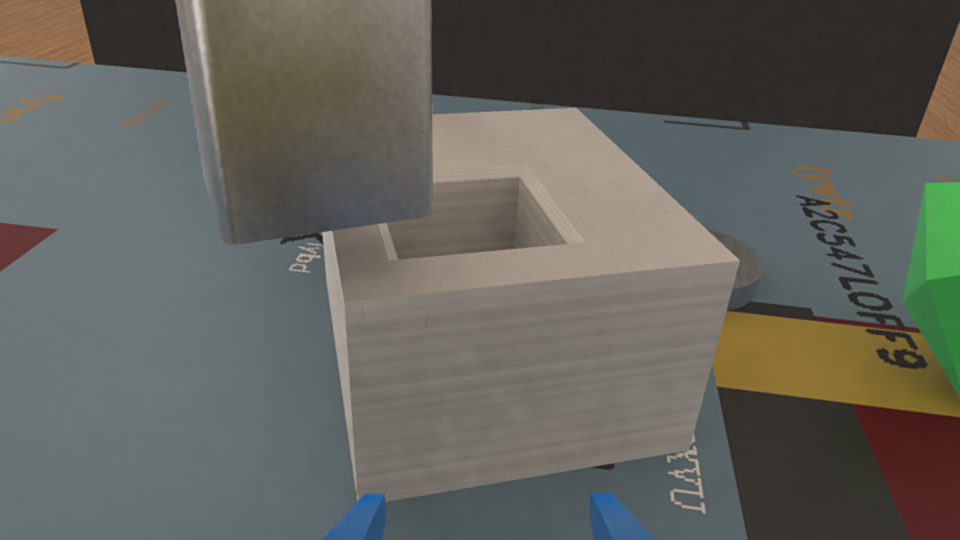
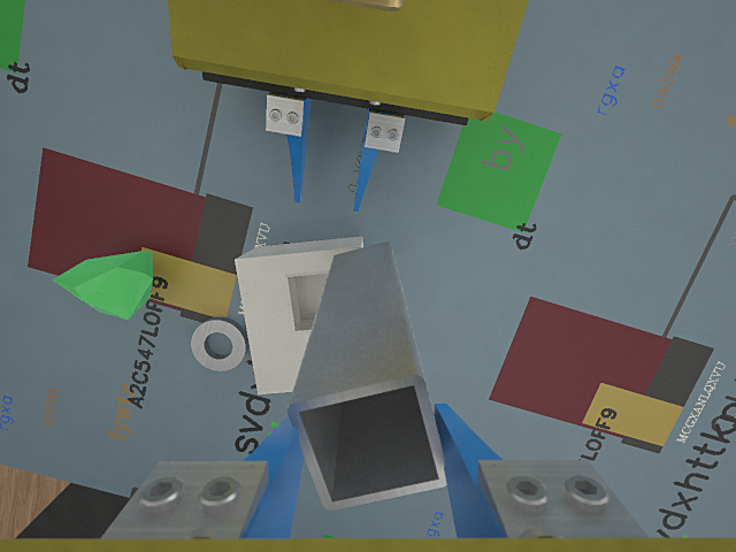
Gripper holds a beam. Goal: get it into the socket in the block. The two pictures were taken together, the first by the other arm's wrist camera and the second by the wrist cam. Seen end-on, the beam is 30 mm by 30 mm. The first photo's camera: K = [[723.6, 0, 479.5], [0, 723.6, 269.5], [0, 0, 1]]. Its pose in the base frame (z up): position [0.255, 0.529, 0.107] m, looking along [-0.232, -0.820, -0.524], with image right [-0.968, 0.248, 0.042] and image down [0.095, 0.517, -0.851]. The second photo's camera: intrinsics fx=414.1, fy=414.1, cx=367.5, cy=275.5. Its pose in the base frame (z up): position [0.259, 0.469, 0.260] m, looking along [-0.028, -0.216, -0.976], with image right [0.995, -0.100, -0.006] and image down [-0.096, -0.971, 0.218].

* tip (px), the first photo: [313, 194]
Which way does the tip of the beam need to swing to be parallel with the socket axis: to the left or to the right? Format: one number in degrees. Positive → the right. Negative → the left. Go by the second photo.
+1
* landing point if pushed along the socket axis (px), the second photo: [368, 271]
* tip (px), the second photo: [368, 276]
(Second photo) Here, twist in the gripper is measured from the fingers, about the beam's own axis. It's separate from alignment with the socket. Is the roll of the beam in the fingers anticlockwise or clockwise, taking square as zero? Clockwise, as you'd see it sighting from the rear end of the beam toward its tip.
anticlockwise
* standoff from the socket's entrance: 12 mm
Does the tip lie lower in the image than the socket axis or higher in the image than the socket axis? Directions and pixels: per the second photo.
higher
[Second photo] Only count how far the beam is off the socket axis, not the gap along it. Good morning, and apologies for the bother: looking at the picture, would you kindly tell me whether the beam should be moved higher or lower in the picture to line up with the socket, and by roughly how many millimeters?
Lower, by 17 mm
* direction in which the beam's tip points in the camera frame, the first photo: [-0.02, 0.89, 0.45]
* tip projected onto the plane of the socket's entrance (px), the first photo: [318, 258]
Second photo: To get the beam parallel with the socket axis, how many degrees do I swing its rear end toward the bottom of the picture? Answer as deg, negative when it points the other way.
-5
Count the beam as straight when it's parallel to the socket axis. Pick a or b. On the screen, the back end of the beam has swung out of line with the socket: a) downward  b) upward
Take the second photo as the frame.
a
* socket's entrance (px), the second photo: [318, 302]
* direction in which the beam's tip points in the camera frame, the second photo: [0.00, -0.30, 0.95]
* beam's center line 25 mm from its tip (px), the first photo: [298, 26]
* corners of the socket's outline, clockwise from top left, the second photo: [286, 278], [344, 272], [350, 327], [294, 332]
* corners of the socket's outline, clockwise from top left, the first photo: [375, 177], [520, 168], [571, 237], [399, 253]
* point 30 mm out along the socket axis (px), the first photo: [472, 45]
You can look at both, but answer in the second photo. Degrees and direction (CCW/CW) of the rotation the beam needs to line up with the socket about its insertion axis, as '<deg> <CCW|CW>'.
9 CW
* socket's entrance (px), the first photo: [466, 205]
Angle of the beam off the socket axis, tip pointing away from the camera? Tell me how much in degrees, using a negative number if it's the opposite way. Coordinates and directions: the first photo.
-5
